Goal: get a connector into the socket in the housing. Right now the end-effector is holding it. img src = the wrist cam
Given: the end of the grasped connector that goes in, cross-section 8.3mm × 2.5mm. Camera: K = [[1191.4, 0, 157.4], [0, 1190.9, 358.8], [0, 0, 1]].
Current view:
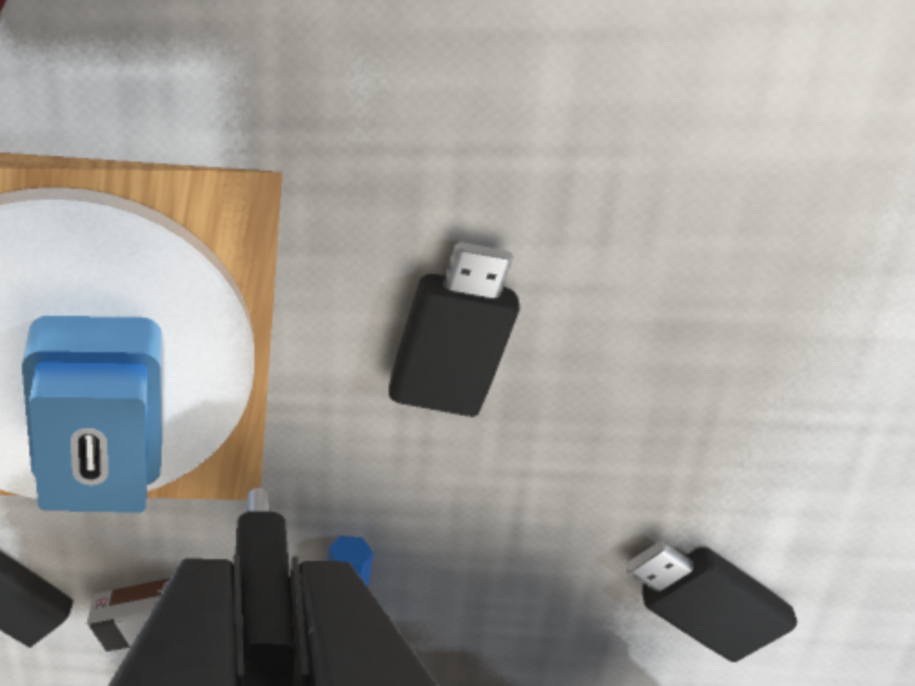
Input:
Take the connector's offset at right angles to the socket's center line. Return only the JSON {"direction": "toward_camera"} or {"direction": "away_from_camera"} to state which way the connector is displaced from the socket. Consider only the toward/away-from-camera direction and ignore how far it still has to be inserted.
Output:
{"direction": "toward_camera"}
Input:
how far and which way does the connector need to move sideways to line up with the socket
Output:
23.1 mm left
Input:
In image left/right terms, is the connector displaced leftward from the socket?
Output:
No
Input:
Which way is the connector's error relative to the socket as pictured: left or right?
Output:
Right
